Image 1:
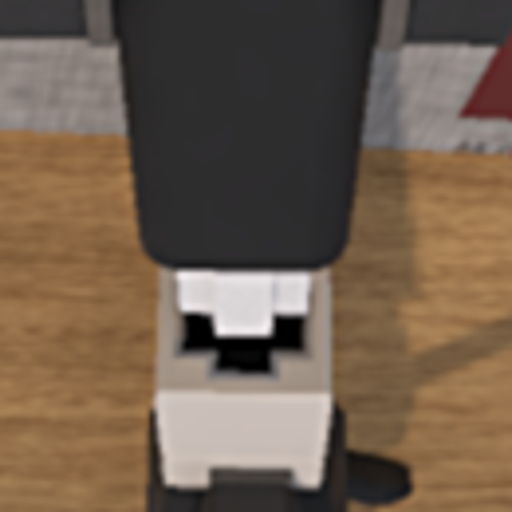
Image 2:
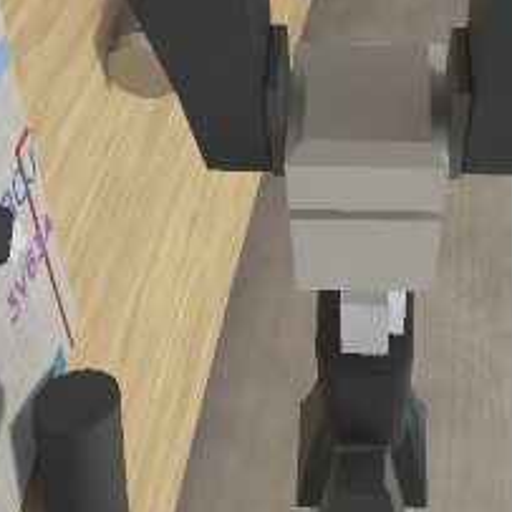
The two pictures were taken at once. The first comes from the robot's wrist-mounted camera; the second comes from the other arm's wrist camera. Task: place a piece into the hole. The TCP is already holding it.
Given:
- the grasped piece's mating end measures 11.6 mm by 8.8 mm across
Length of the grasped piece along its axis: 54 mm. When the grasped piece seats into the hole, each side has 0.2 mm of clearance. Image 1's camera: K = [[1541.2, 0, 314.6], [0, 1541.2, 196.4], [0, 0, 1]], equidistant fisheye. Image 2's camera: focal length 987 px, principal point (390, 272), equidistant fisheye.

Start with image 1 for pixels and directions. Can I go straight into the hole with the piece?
Yes. It's lined up and straight, so slide it straight in.
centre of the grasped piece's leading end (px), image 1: (243, 282)
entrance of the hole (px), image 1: (244, 320)
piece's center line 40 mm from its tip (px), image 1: (246, 25)
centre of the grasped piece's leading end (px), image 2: (365, 266)
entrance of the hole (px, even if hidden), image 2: (365, 233)
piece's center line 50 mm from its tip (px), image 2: (364, 409)
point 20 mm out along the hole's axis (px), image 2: (364, 308)
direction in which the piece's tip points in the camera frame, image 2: [0.03, -0.50, -0.86]
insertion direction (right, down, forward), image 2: [0.03, -0.51, -0.86]
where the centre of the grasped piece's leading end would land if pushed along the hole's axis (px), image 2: (366, 232)
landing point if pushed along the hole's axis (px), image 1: (243, 320)
